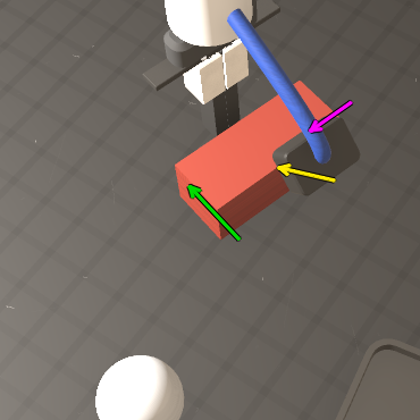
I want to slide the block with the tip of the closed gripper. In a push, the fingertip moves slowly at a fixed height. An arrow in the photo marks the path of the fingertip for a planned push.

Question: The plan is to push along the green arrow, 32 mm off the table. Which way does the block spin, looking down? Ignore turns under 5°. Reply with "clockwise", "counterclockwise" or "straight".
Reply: clockwise
